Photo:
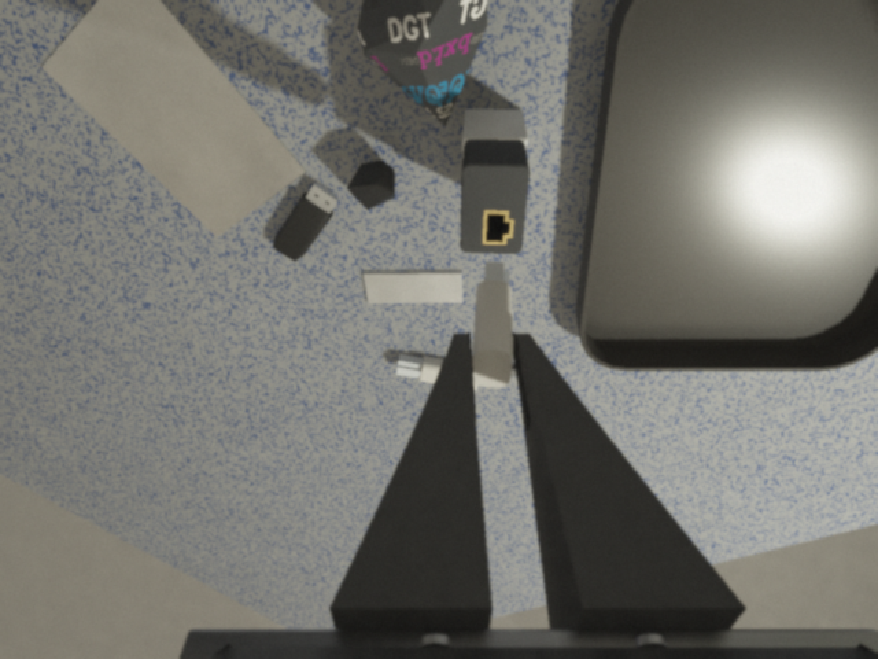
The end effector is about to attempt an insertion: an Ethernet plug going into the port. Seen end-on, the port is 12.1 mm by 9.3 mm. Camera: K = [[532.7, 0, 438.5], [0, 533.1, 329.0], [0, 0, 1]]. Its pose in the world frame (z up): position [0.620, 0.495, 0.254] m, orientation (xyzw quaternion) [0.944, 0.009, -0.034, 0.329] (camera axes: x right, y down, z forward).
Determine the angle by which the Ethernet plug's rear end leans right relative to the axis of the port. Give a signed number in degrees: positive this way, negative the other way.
-1

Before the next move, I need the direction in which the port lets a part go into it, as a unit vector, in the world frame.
[0.00, 0.00, -1.00]

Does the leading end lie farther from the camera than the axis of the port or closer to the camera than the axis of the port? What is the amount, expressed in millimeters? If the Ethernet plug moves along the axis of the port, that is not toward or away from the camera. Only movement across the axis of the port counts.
9.2 mm farther

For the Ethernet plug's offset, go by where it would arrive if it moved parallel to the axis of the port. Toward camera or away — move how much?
9.2 mm toward the camera.

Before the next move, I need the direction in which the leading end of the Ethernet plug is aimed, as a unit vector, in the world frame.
[0.02, -0.01, -1.00]

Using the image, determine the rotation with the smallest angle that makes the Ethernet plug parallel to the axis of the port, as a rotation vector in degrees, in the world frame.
[0, 1, 0]
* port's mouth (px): (495, 227)
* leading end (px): (493, 274)
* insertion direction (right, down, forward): [0.07, -0.62, 0.78]
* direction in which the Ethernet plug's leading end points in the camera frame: [0.09, -0.61, 0.78]
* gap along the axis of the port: 19.3 mm
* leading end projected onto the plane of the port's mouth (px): (493, 248)
